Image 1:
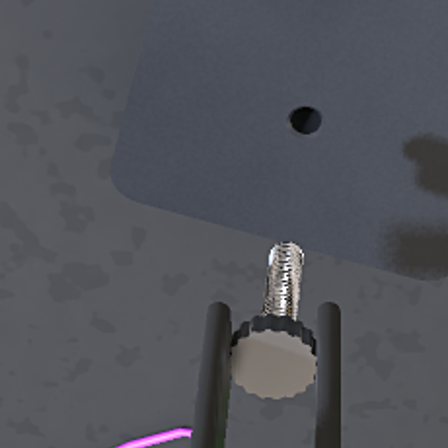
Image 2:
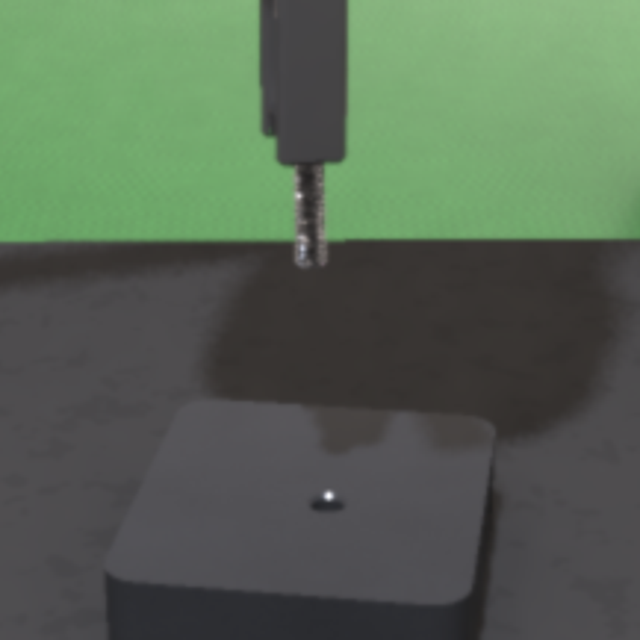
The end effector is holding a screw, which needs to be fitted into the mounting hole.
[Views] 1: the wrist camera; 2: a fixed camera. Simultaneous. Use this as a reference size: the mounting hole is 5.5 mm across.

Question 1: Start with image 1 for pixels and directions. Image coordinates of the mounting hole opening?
(305, 122)
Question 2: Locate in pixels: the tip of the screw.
(286, 254)
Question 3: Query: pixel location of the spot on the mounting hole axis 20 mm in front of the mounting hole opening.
(303, 183)
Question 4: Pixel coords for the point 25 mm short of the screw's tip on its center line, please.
(273, 361)
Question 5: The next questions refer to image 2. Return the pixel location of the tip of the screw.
(310, 262)
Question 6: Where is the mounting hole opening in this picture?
(327, 502)
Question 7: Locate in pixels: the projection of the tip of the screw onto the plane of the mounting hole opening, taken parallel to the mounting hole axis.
(310, 509)
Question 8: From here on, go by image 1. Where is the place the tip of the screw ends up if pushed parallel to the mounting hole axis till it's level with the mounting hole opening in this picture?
(294, 106)
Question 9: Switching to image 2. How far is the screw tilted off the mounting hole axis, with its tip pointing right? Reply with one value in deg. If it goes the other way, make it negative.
1
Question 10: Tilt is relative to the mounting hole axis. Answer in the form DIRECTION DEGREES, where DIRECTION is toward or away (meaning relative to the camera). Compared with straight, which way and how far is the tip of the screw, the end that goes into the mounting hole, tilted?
away 3
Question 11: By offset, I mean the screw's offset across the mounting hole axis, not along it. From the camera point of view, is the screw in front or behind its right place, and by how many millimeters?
In front, 2.5 mm
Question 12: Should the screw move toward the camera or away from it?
away
